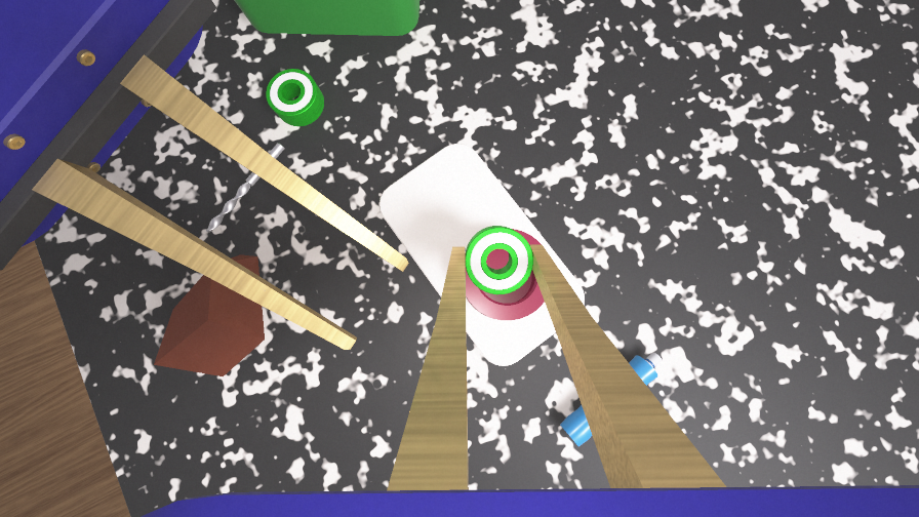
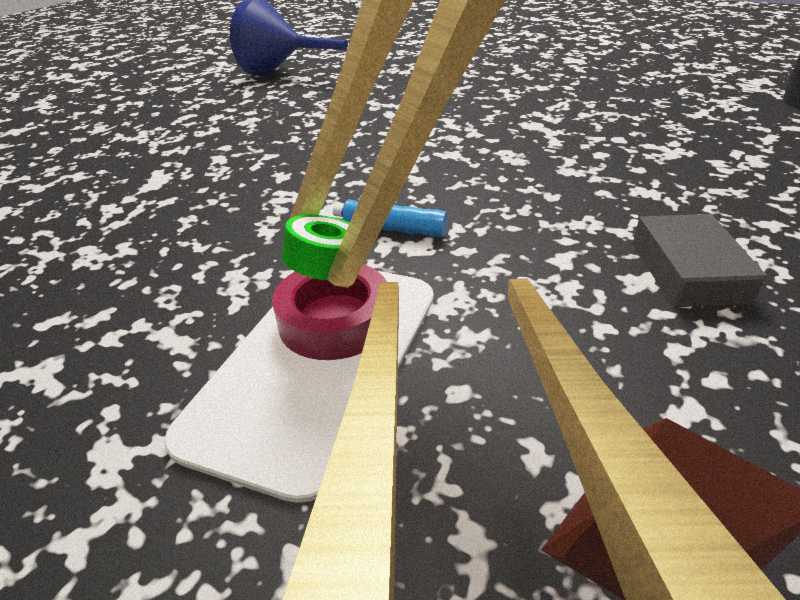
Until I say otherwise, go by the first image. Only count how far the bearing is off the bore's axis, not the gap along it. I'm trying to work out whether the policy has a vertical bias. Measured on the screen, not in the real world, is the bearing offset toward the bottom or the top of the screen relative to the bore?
Top
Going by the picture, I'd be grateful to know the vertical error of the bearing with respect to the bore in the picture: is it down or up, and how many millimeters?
Up, 4.7 mm
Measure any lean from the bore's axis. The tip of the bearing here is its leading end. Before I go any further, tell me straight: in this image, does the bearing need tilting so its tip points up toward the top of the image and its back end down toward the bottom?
No
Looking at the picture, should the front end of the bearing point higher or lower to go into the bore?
lower
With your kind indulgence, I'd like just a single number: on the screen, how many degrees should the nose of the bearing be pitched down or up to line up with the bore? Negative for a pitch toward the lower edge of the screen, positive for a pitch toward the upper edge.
-17°
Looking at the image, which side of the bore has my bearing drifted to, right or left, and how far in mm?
Left, 6.2 mm
